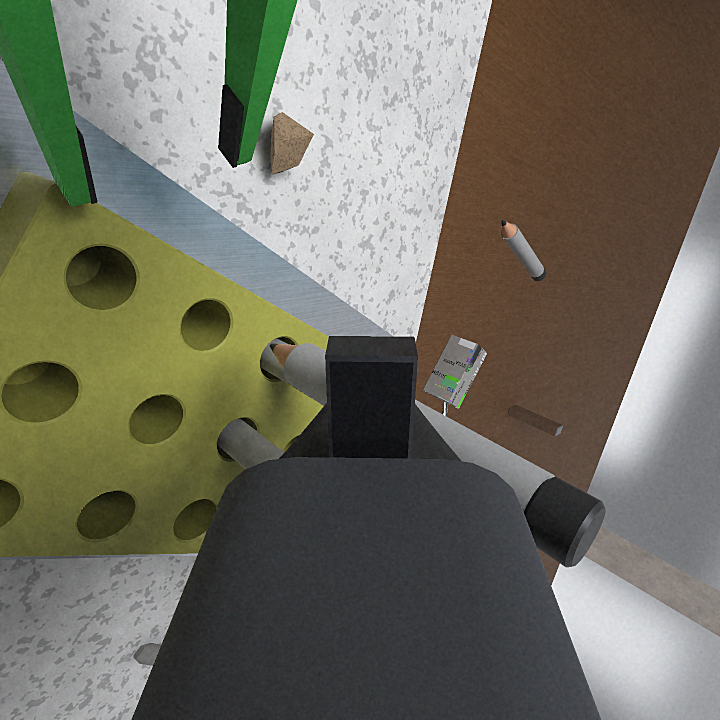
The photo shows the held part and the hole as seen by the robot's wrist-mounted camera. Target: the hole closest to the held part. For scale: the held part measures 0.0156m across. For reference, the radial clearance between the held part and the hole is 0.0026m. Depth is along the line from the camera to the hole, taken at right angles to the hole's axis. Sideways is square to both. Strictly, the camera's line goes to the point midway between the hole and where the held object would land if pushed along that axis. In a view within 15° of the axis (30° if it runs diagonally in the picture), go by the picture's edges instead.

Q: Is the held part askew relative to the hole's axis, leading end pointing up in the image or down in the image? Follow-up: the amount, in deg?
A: 2 degrees up

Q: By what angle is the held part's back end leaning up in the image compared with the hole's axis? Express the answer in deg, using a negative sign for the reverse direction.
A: -2

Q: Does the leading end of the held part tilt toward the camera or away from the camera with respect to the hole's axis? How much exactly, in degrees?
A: 1 degree away

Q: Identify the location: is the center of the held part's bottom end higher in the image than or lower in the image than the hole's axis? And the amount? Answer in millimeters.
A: 5.5 mm higher

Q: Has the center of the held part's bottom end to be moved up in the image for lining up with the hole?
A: No

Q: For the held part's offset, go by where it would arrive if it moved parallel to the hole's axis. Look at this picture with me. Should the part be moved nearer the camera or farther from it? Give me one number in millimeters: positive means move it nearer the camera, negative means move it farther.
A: +8.3 mm

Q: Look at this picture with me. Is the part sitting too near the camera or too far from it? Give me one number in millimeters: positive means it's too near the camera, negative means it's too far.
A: -8.3 mm
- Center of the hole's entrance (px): (207, 326)
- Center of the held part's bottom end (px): (271, 345)
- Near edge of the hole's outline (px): (186, 314)
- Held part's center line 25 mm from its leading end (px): (312, 370)
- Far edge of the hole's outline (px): (227, 337)
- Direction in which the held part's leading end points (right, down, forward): [-0.68, -0.36, 0.63]
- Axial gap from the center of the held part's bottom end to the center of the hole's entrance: 28.4 mm
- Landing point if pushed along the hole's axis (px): (230, 323)
